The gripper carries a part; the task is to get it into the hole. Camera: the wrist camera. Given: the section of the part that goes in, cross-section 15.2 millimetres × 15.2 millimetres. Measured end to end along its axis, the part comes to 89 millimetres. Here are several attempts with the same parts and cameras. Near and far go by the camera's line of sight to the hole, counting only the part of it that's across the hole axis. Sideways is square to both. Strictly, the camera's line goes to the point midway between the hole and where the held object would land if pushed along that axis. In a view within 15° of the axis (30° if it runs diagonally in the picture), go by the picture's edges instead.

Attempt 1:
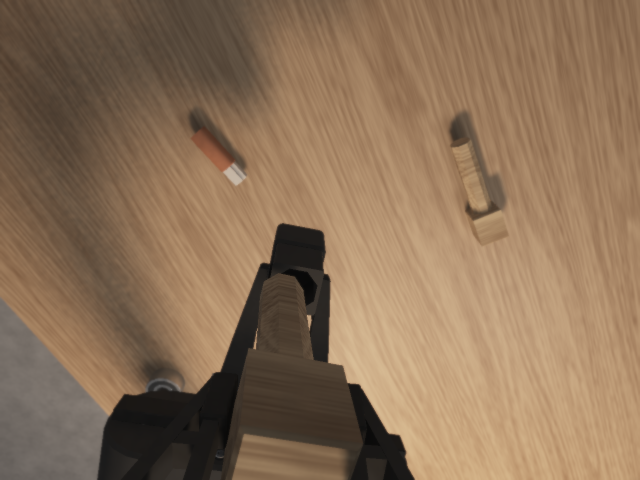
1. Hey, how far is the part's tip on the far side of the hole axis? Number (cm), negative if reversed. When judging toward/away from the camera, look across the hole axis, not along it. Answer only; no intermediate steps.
-0.15

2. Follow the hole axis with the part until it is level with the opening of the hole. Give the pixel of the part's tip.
[282, 285]

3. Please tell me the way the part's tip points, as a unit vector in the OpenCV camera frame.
[-0.10, -0.29, 0.95]

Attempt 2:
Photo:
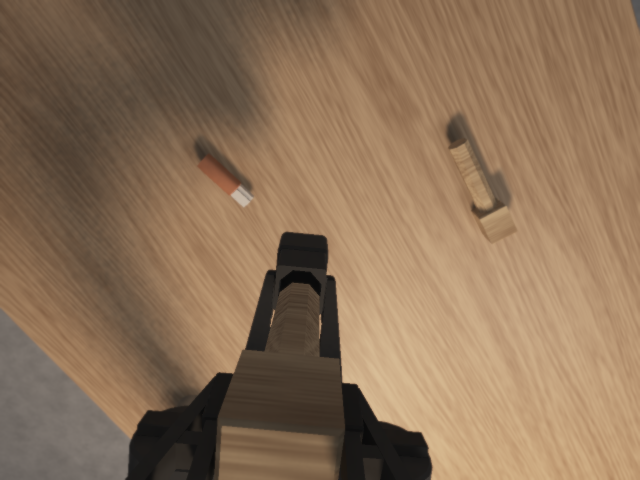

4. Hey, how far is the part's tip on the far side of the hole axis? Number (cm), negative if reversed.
-0.04

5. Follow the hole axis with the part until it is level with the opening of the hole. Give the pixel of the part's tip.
[299, 289]

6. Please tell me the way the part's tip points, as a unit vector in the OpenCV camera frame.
[0.00, -0.23, 0.97]

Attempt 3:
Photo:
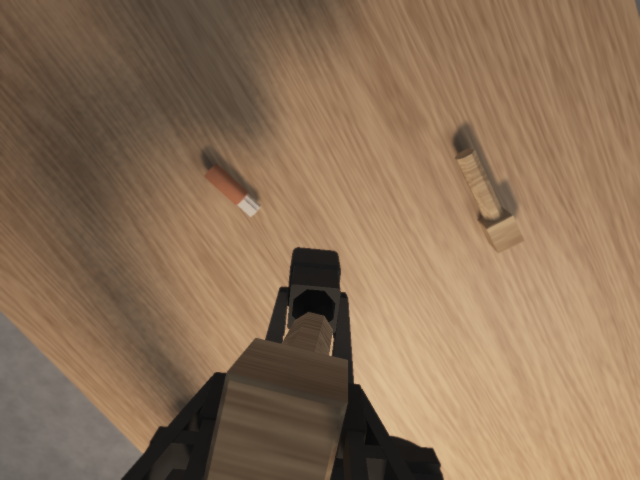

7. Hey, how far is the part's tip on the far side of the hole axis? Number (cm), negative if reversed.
+0.44

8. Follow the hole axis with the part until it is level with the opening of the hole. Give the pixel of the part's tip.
[312, 319]

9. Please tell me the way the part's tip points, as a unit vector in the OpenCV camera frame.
[0.06, -0.03, 1.00]

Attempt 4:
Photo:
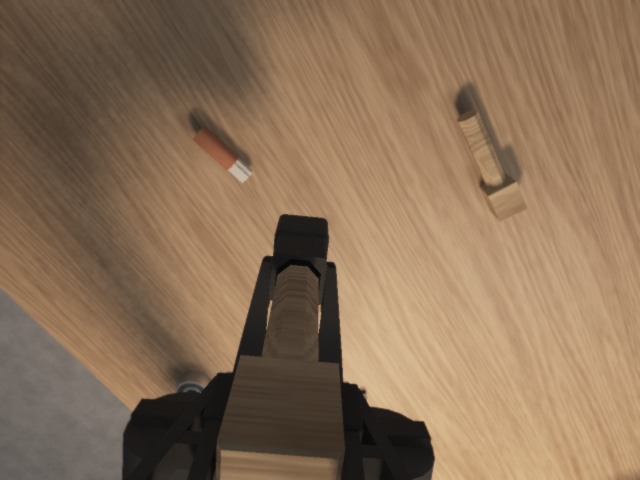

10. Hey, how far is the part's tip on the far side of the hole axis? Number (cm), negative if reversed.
0.00

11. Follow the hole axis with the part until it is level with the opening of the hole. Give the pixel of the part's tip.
[297, 280]

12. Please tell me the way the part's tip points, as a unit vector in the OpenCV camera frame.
[0.00, -0.35, 0.94]

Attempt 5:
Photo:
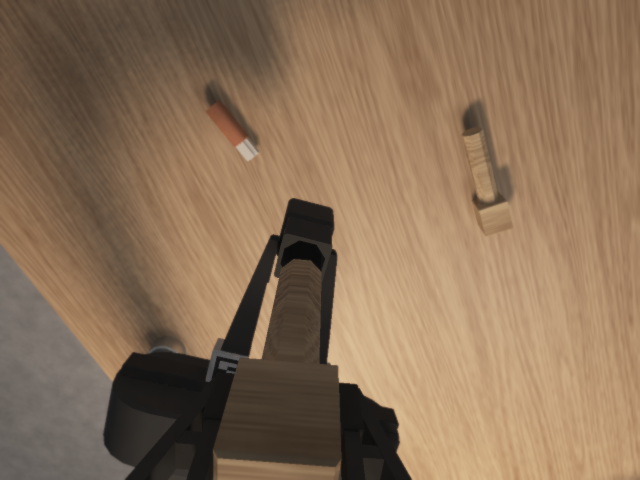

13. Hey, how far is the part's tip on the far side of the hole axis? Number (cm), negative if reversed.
-0.09

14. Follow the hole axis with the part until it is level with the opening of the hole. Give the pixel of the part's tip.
[302, 259]

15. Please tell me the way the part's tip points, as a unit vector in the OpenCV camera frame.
[0.02, -0.40, 0.92]

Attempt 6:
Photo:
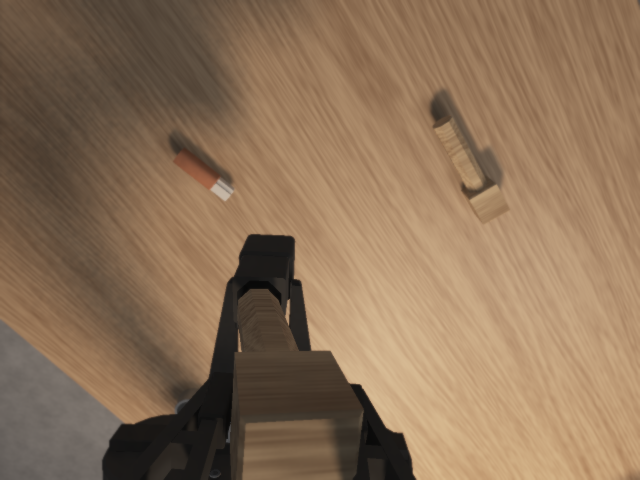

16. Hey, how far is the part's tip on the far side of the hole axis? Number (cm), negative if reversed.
+0.06

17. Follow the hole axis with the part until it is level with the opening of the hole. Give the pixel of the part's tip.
[259, 302]

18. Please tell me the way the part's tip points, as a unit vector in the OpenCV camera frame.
[-0.22, -0.19, 0.96]

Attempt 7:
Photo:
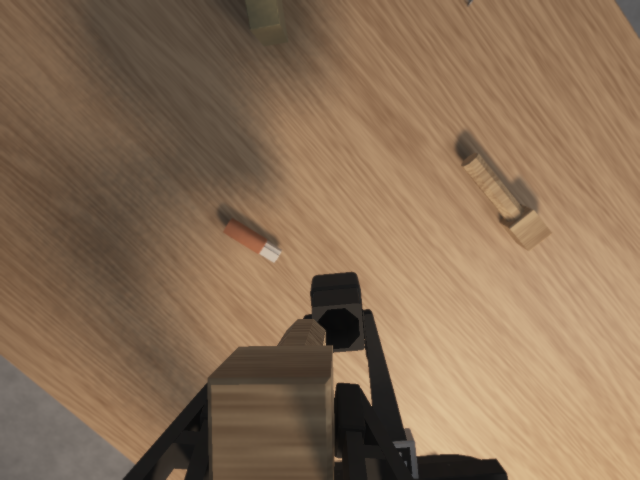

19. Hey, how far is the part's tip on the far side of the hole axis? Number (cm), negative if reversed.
+0.06

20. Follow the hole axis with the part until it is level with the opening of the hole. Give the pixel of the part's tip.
[307, 329]

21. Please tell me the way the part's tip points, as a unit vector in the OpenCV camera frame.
[0.04, 0.01, 1.00]

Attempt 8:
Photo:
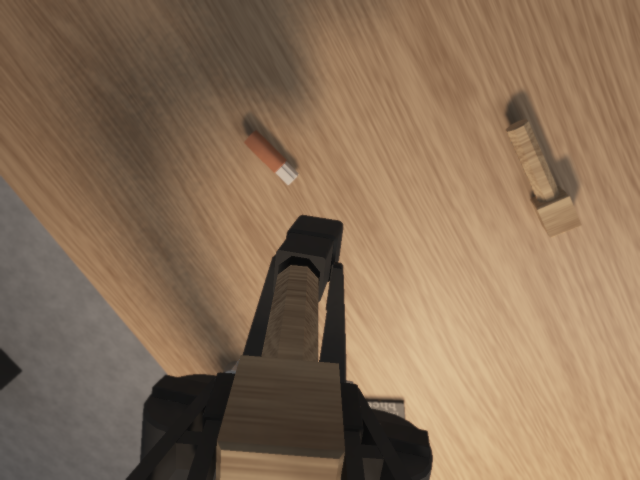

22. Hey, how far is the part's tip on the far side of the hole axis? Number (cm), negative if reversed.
-0.34

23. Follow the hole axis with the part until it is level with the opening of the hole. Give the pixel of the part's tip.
[303, 270]

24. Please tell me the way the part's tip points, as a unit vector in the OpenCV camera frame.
[0.00, -0.35, 0.94]
